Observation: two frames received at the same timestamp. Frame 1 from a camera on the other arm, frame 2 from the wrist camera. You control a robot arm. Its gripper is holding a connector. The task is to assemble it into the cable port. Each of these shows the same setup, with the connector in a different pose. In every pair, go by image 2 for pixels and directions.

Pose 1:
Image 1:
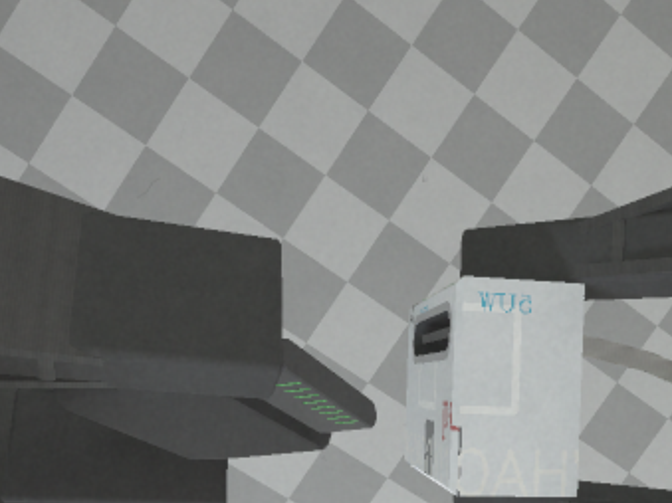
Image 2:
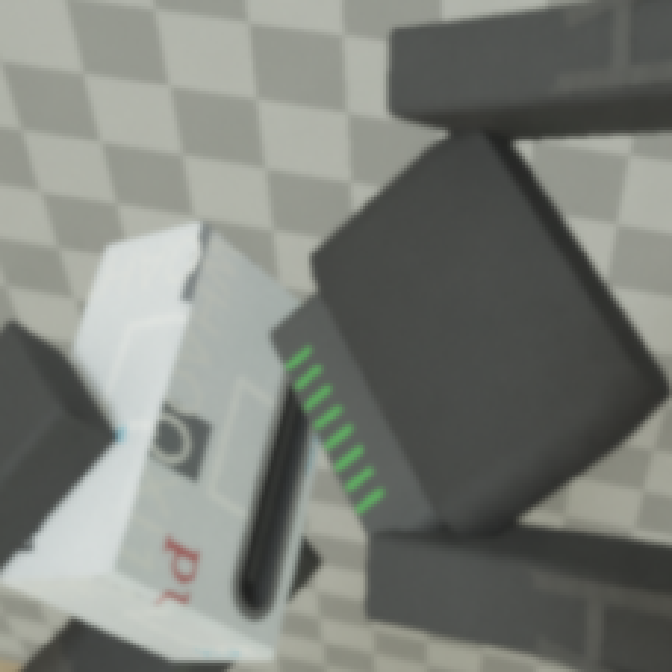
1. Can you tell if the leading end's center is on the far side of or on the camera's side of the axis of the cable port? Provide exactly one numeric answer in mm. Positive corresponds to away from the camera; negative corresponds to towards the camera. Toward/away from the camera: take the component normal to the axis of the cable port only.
-7

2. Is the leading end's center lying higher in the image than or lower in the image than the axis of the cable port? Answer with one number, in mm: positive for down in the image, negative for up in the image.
-3

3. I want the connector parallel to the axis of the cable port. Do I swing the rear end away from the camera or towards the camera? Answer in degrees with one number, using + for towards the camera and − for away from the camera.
7
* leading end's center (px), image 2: [330, 442]
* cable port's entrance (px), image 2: [280, 481]
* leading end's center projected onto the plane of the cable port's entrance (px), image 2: [235, 453]
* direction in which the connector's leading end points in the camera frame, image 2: [-0.72, 0.59, 0.37]

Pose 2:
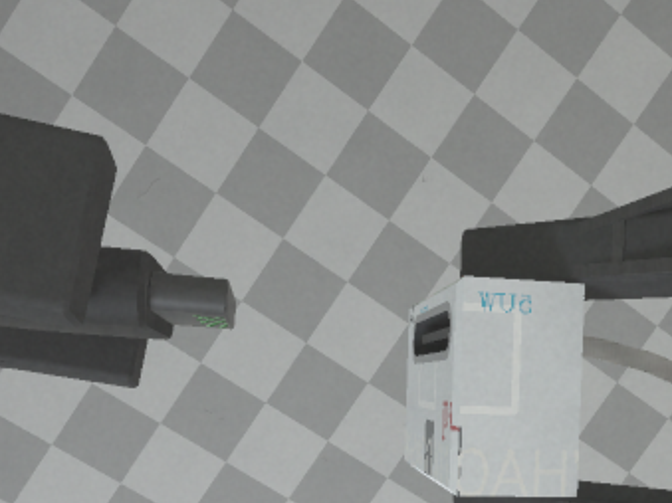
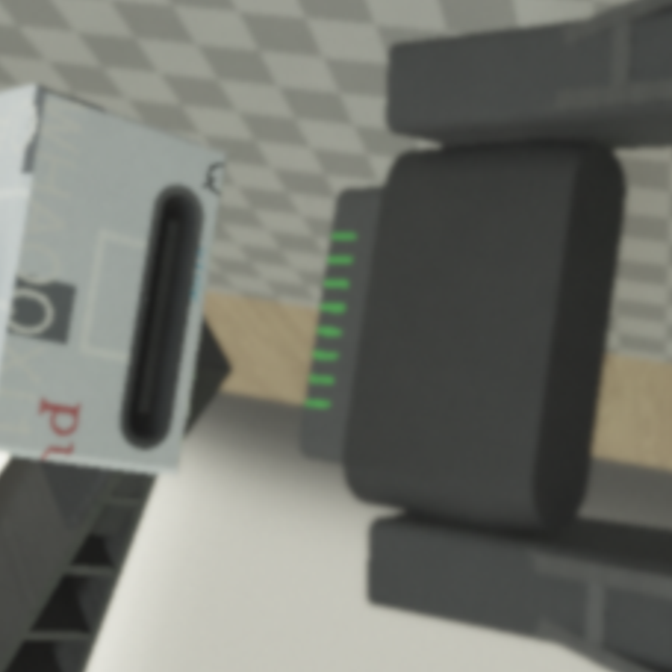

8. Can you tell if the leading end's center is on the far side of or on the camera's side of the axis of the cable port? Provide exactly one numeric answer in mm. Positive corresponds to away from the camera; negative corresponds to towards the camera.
2

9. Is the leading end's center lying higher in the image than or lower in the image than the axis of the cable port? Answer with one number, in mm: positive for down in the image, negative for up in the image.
1

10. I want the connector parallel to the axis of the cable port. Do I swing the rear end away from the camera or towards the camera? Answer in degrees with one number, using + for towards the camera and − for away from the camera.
2
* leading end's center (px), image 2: [330, 323]
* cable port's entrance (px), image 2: [162, 316]
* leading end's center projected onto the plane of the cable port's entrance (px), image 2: [179, 321]
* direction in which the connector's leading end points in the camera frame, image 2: [-0.73, -0.05, 0.68]
